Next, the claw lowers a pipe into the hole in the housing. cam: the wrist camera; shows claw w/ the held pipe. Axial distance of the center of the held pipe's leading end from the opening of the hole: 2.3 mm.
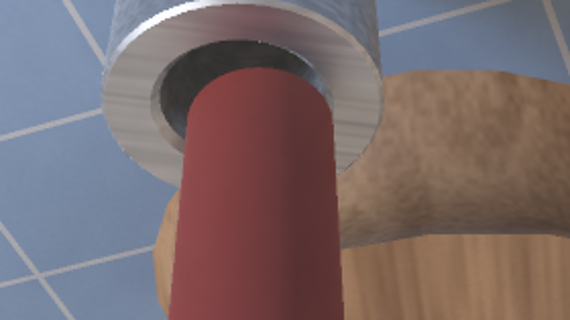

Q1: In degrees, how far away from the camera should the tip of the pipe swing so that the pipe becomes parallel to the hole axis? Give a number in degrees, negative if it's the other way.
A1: -5
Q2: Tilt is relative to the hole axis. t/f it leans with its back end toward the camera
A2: true
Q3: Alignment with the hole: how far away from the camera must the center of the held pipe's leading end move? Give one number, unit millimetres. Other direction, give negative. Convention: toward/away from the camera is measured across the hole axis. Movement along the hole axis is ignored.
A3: 0.4
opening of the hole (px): x=242, y=107
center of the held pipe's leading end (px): x=260, y=125
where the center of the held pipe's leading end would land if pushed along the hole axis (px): x=260, y=104
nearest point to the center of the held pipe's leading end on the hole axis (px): x=241, y=128
